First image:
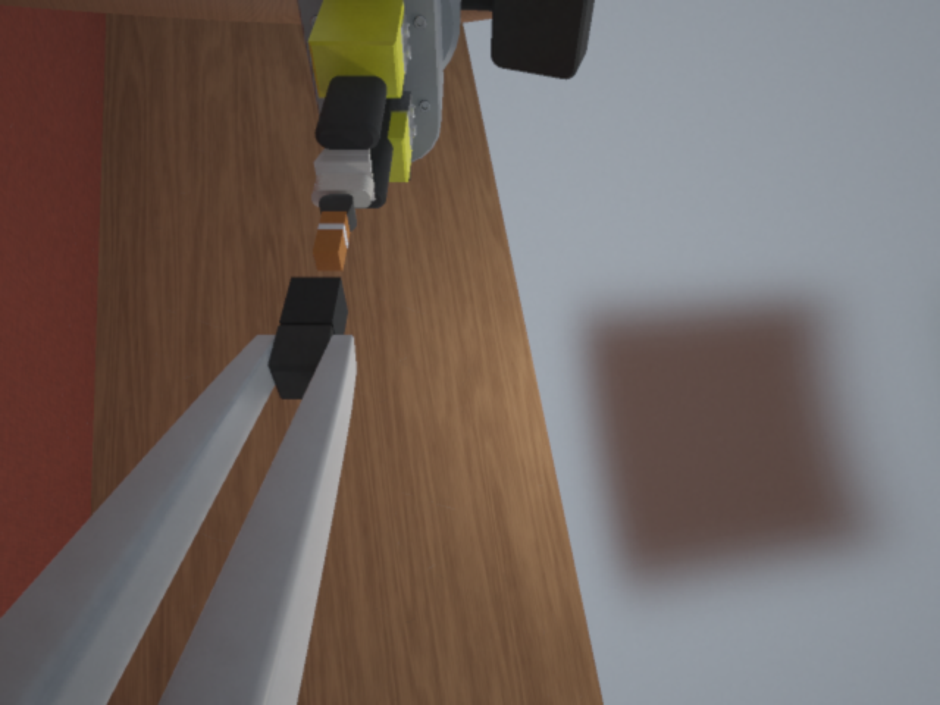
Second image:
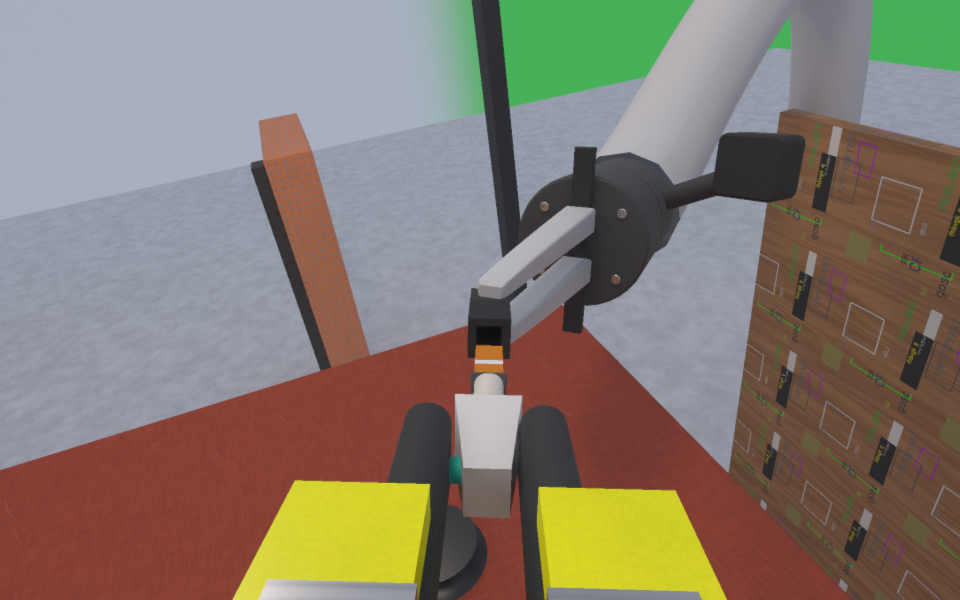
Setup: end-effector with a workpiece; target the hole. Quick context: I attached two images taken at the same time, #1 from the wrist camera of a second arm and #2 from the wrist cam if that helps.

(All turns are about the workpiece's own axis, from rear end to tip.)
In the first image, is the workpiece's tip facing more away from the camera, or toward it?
toward
